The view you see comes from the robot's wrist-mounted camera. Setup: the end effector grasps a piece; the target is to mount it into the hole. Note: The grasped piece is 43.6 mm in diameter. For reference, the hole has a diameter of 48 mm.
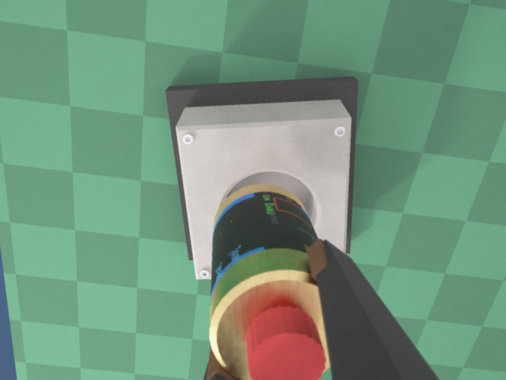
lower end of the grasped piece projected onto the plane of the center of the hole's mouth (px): (260, 204)
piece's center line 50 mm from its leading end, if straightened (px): (262, 299)
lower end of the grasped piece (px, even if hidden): (260, 227)
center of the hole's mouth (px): (269, 216)
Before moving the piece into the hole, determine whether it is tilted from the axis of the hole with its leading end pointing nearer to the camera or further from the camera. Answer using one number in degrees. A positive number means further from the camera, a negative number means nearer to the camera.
5
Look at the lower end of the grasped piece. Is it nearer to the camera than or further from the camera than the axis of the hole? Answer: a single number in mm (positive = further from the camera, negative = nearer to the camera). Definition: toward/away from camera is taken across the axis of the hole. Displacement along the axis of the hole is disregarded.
-7.0
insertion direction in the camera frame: [0.00, -0.44, 0.90]
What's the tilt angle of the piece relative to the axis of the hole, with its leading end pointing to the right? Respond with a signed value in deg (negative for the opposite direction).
-4
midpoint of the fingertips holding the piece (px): (277, 306)
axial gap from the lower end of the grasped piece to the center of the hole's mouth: 22.0 mm
